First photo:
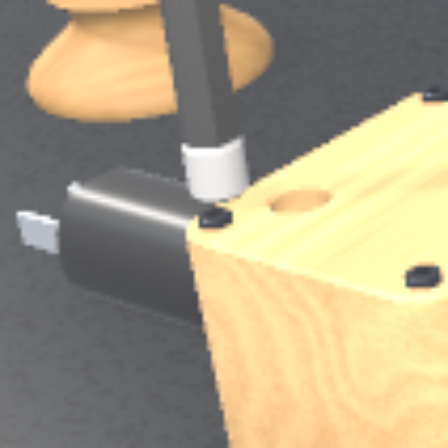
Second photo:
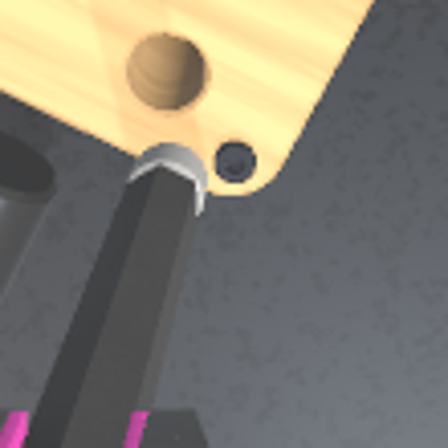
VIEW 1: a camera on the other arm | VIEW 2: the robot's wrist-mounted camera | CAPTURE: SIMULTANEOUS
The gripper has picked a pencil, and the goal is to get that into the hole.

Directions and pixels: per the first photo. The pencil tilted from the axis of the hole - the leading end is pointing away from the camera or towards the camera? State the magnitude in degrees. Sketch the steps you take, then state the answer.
Leading end at (220, 193)
30 mm back along its center line: (190, 9)
If it were straight, that would be at (183, 11)
The difference has a component of 1.0 px away from the camera
At about 2.2 px/mm, that's 1.0 / 2.2 = 0.5 mm
Its tail end leans asin(0.5 / 30) = 1° that way, so its leading end points towards the camera
Answer: 1° towards
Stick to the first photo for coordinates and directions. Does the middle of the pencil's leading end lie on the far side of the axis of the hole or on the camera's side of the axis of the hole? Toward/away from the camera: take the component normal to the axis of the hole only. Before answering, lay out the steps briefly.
The first photo: leading end at (220, 193), hole at (300, 198)
The second photo: leading end at (170, 176), hole at (166, 73)
Let g be the gap along the axis, d the offset away from the first photo's camera, and s the offset to the right in the first photo
s ≈ -11.9 mm
In the first photo it looks 2.8 mm out along the axis: 0.91 g + 0.41 d + 0.01 s = 2.8
In the second photo it looks 3.9 mm across the axis (right is positive): -0.79 d - 0.61 s = 3.9
Solving: g = 1.3 mm, d = 4.3 mm
Answer: Far side
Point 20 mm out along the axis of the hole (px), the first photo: (278, 77)
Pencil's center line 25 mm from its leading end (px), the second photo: (147, 248)
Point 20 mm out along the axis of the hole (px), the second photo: (152, 123)
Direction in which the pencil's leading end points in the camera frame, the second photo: [0.03, -0.27, 0.96]
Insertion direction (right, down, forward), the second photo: [0.00, -0.30, 0.95]
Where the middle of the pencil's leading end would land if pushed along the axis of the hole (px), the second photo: (171, 173)
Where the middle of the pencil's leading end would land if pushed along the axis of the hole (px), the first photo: (221, 200)
